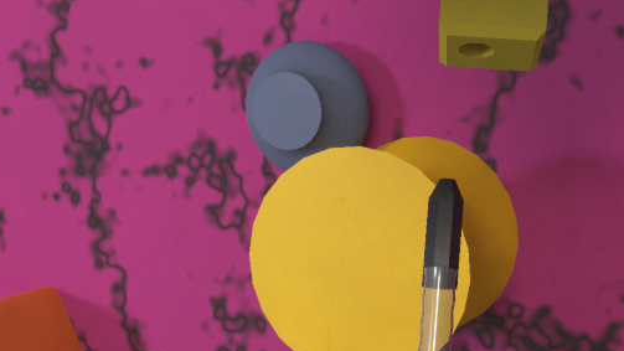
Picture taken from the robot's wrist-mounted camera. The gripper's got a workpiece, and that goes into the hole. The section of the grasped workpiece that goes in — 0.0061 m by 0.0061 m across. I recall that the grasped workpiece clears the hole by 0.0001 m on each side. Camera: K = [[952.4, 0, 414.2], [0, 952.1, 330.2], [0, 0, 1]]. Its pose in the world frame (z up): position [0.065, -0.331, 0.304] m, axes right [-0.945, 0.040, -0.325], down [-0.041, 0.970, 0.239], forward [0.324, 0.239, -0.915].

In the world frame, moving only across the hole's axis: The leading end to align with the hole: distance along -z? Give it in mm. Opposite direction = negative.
+3.1

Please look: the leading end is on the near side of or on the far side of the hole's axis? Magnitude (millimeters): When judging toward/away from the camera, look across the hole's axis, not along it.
Near side, 2.4 mm

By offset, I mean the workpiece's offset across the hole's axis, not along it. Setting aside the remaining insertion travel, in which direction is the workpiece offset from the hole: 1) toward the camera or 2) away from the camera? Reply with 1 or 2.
1

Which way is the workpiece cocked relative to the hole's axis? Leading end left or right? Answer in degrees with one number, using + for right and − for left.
0

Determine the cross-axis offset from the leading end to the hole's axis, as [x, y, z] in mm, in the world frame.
[-2.4, 1.2, -3.1]

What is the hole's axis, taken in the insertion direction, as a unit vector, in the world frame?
[0.00, -0.93, -0.36]

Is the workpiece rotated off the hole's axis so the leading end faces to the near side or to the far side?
Near side

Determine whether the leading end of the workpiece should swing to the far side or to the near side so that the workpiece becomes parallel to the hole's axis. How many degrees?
Far side, 4 degrees

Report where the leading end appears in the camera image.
(447, 179)

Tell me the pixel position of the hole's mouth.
(476, 50)

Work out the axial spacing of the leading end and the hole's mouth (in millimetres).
24.4 mm

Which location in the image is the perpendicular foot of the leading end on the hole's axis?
(466, 184)
